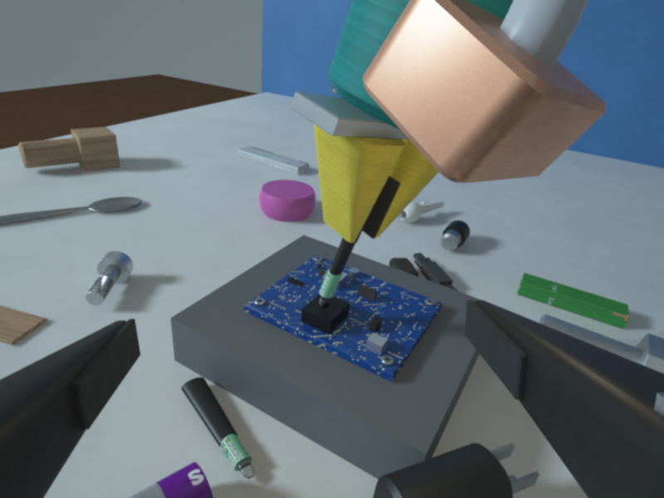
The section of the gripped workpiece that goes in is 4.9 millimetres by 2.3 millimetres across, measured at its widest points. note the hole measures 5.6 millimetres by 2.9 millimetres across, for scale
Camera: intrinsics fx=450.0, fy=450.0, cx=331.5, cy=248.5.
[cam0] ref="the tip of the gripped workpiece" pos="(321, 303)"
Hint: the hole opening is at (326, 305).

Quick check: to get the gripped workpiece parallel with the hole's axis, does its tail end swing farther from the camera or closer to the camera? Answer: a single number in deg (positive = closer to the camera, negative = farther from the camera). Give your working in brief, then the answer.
If it were straight, the gripped workpiece would be seen about 54° from end-on
It's seen about 54° from end-on
Its tail end leans 54 - 54 = 0°
=> 0
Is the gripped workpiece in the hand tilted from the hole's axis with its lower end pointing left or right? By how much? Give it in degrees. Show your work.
Lower end at (321, 303)
30 mm back along its center line: (343, 253)
If it were straight, that would be at (327, 249)
The difference has a component of 16.7 px right
At about 2.23 px/mm, that's 16.7 / 2.23 = 7.5 mm
Its tail end leans asin(7.5 / 30) = 14° that way, so its lower end points left
=> 14° left
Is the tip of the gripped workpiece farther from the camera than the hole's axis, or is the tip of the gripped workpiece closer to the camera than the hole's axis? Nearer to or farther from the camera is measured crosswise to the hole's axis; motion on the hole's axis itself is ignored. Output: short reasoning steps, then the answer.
Lower end at (321, 303), hole at (326, 305)
Gap along the axis ≈ 1.8 mm
Pushed straight in, it lands at (321, 306)
Its miss has a component of 1.7 px closer to the camera
Scale that way ≈ 1.22 px/mm
Offset = 1.7 / 1.22 = 1.4 mm
=> Closer
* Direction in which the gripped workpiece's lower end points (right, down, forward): [-0.34, 0.81, 0.48]
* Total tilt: 15°
